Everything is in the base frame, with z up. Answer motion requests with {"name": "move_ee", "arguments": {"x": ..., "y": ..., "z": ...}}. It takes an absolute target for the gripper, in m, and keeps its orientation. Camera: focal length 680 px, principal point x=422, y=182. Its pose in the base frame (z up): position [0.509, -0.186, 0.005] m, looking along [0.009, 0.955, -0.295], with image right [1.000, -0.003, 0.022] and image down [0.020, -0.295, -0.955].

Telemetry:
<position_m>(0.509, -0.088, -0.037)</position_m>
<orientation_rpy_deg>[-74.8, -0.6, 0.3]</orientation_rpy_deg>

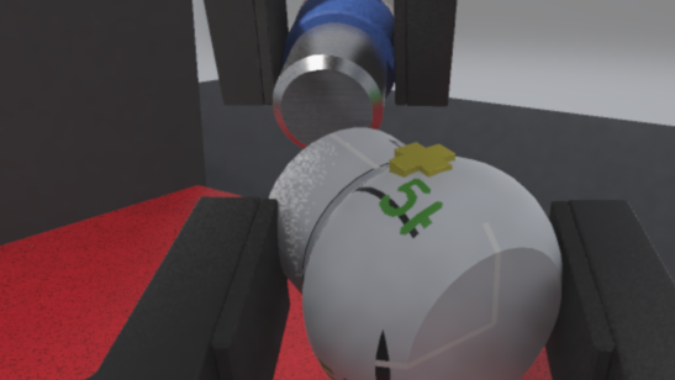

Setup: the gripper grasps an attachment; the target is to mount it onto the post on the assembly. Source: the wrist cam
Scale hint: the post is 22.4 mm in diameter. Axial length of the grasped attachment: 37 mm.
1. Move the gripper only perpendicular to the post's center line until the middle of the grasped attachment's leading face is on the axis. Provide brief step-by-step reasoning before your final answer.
Now at (0.509, -0.088, -0.037)
Move by (-0.006, -0.001, 0.003)
x: 0.509 - 0.006 = 0.503
y: -0.088 - 0.001 = -0.089
z: -0.037 + 0.003 = -0.034
=> {"name": "move_ee", "arguments": {"x": 0.503, "y": -0.089, "z": -0.034}}
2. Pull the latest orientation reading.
[-74.8, -0.6, 0.3]
